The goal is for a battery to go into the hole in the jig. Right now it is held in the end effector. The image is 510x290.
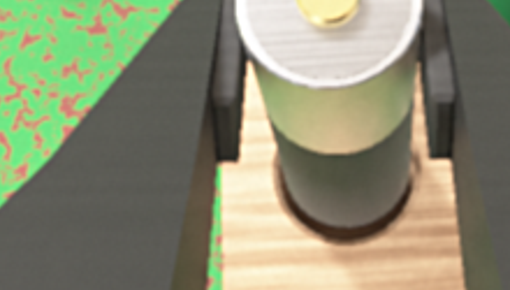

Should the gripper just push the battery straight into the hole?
Yes. It's lined up and straight, so guide it straight in.
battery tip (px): [347, 163]
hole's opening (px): [346, 169]
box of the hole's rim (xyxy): [278, 102, 415, 239]
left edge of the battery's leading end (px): [284, 163]
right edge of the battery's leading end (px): [409, 163]
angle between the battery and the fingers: 57 degrees
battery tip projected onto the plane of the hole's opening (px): [347, 166]
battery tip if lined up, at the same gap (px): [346, 166]
